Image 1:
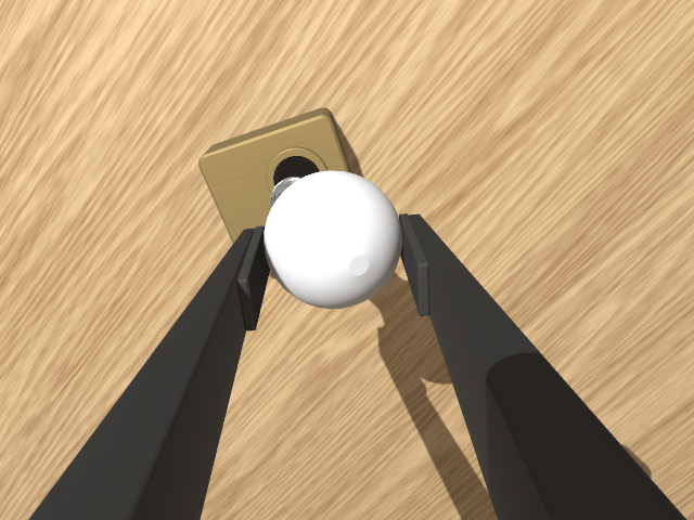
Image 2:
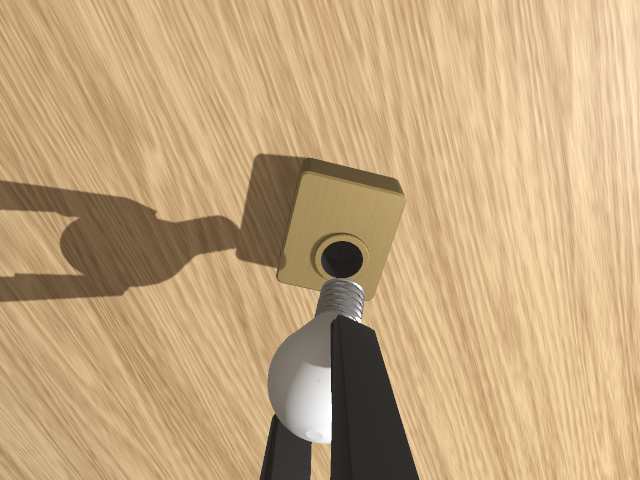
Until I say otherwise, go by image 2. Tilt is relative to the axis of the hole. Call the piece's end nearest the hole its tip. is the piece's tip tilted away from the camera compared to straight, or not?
no
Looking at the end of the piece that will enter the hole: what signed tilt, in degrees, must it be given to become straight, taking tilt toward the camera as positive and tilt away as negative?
-16°
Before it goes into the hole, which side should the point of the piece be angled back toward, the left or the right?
It should be angled back toward the left.
